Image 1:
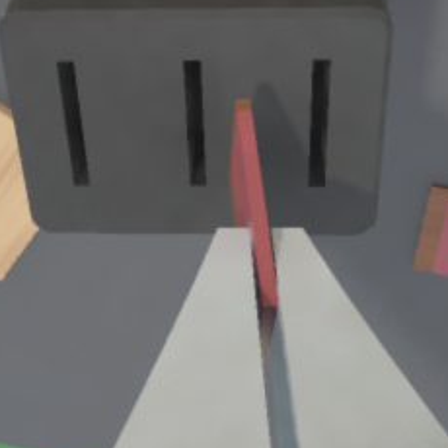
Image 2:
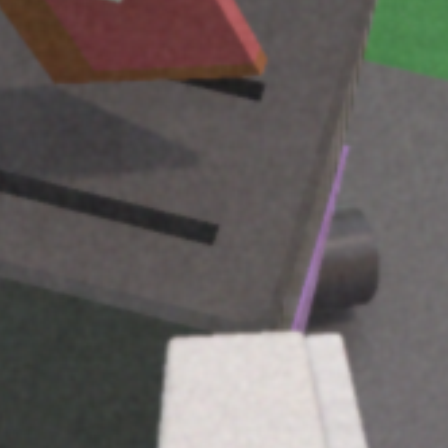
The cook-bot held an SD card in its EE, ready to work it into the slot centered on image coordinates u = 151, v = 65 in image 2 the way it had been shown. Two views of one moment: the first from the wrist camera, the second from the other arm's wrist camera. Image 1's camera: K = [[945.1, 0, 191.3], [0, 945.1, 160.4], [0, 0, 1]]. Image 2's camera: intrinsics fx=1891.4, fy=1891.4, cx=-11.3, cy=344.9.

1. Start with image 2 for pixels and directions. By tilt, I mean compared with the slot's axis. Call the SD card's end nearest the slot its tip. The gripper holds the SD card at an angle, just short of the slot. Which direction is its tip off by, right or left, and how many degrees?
Right, 27 degrees

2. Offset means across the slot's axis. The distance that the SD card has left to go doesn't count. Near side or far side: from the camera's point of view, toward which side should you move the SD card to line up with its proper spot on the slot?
Far side

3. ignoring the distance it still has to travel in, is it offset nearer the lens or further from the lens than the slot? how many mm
nearer the lens, 7.6 mm

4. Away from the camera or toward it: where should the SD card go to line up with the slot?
Away from it

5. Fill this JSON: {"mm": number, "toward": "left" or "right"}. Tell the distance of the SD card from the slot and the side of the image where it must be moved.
{"mm": 0.8, "toward": "left"}

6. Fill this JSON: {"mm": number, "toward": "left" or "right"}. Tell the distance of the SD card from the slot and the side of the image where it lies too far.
{"mm": 0.8, "toward": "right"}

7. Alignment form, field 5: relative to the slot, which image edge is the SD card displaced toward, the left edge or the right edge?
Right edge

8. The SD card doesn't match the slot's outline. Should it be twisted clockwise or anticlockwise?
anticlockwise

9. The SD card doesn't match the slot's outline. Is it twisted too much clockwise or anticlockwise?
clockwise
